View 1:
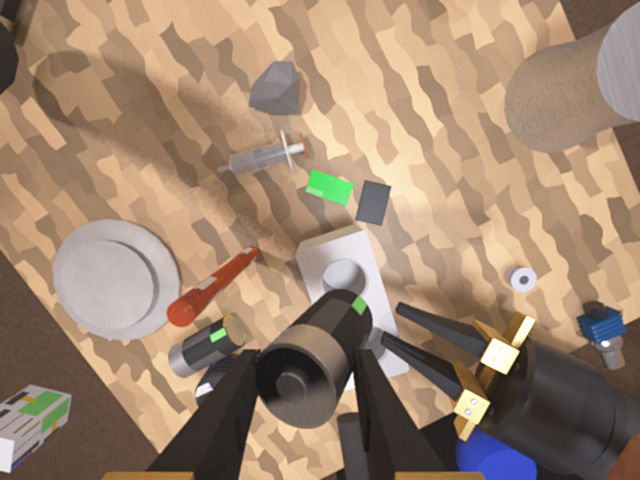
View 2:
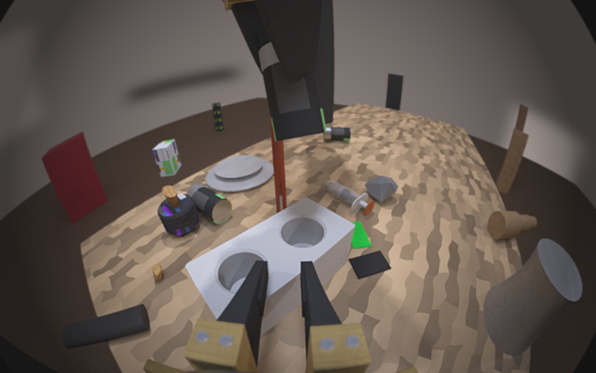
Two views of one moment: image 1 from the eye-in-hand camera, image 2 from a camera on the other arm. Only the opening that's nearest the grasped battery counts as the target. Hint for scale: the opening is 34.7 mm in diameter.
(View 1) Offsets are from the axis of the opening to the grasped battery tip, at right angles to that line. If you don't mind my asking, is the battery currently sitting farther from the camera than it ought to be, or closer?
closer
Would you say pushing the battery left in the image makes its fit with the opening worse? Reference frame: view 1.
Yes
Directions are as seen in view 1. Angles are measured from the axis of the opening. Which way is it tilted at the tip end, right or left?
right
